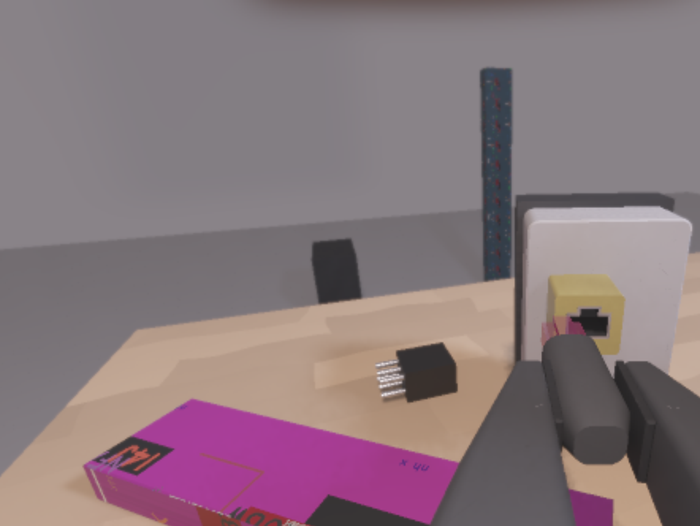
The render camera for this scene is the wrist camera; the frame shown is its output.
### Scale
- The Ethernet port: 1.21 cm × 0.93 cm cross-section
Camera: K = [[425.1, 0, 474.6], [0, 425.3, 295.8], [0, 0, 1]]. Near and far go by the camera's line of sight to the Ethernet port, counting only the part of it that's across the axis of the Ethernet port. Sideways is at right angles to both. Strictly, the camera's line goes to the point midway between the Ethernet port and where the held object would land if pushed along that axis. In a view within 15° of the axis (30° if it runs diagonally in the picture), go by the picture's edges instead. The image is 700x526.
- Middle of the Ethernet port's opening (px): (588, 326)
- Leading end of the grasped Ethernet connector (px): (560, 331)
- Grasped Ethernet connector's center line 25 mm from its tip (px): (575, 376)
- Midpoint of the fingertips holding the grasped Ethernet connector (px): (580, 386)
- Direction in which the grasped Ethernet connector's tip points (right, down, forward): [0.03, -0.37, 0.93]
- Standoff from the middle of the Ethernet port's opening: 4 mm
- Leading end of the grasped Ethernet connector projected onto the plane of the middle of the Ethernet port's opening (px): (558, 326)

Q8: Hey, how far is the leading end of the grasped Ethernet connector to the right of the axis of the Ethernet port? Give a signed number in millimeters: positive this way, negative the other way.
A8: -9

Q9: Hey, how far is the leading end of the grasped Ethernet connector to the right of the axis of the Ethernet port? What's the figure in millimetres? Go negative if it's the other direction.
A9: -9

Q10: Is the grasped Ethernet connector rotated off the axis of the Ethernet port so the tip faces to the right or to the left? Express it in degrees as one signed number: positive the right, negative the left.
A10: -1

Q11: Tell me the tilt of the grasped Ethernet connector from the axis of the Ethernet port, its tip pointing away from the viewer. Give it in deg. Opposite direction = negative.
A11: -1
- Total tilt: 2 degrees
